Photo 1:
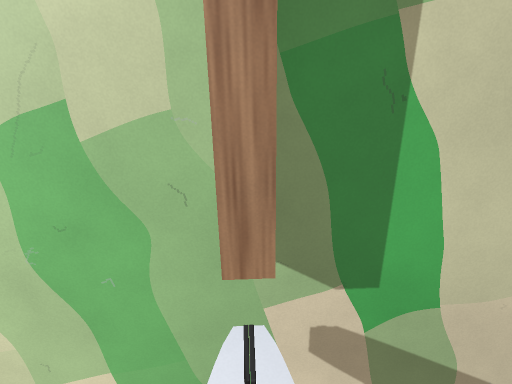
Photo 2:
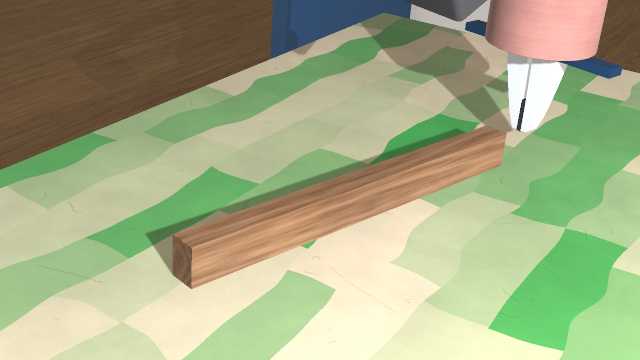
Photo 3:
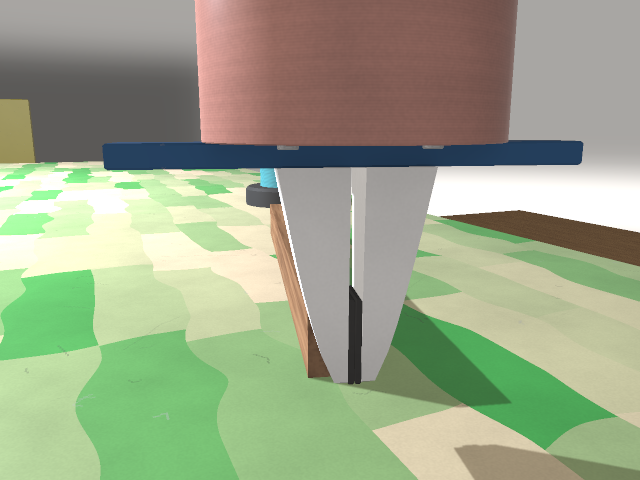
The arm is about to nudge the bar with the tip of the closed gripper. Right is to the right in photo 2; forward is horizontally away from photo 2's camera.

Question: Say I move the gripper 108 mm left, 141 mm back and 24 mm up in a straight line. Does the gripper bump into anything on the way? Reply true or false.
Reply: true
